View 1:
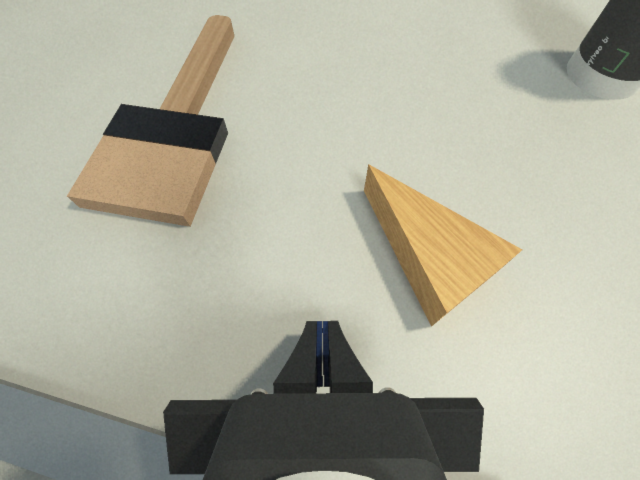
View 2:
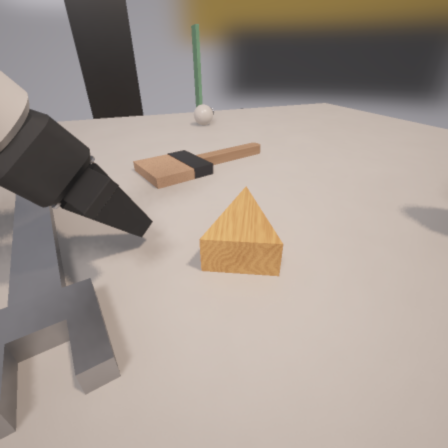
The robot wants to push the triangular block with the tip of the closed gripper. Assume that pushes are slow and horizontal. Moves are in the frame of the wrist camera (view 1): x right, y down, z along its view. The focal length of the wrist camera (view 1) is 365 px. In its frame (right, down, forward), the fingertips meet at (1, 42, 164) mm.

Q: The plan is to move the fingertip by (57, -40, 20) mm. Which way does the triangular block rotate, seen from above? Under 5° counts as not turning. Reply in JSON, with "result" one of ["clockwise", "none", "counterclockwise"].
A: {"result": "none"}
